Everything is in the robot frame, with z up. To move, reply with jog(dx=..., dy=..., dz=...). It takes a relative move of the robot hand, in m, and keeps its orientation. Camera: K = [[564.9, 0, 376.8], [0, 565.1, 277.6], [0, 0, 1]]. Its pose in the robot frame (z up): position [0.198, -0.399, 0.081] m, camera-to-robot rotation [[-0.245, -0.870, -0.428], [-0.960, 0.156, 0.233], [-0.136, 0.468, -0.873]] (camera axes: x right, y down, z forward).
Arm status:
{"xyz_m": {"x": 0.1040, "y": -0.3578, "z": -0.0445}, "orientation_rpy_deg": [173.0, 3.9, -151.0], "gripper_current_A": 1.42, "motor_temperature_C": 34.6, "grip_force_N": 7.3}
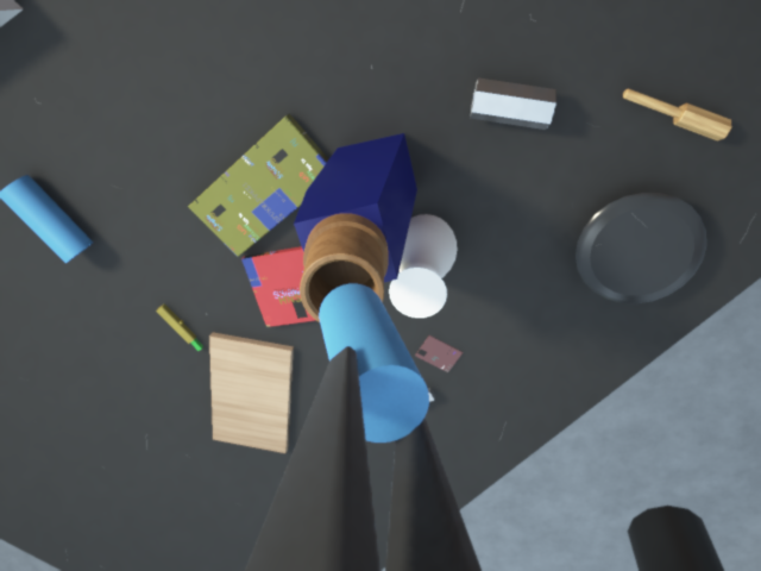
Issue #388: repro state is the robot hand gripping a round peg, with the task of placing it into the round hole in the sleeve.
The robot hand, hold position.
jog(dx=0.0000, dy=0.0000, dz=0.0000)

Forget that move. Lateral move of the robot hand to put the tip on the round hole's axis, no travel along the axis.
jog(dx=0.0028, dy=0.0036, dz=0.0005)

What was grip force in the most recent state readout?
7.3 N
